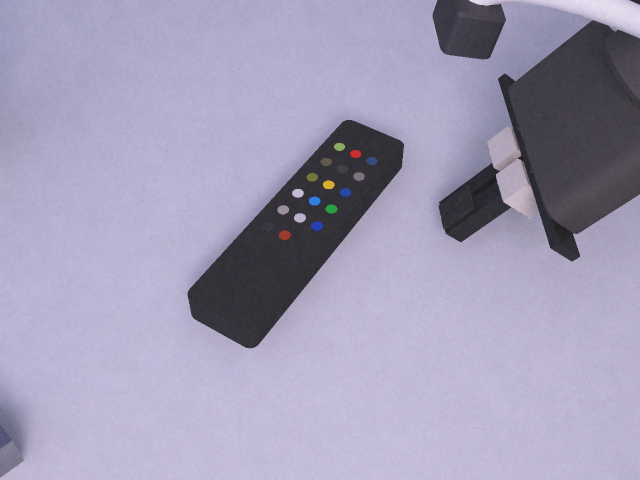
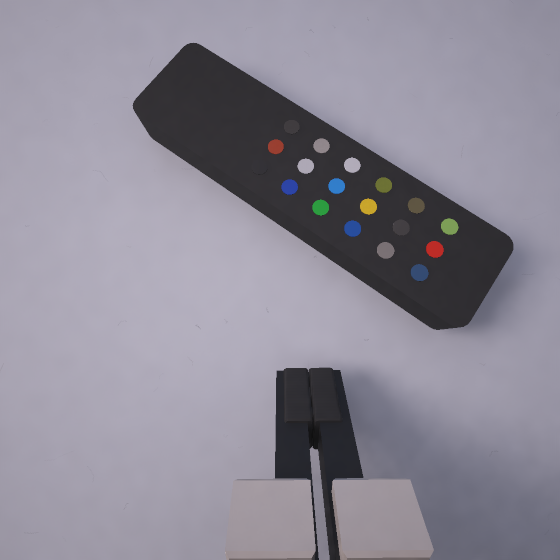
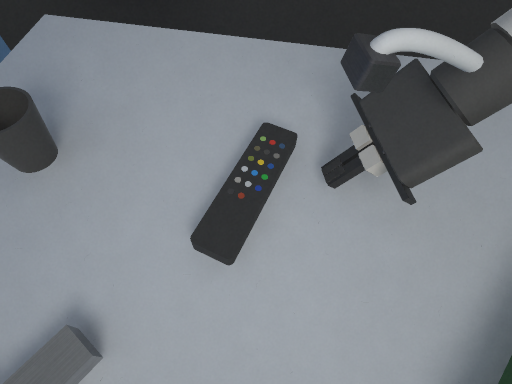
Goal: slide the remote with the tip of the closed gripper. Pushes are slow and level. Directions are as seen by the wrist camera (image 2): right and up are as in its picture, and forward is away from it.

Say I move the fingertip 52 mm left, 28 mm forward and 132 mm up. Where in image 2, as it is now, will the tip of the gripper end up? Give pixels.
(197, 94)

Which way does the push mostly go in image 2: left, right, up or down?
up

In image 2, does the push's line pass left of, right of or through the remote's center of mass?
Left of it

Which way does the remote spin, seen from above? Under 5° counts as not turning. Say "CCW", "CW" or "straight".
CW

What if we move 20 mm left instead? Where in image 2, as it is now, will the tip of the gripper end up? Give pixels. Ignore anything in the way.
(258, 382)
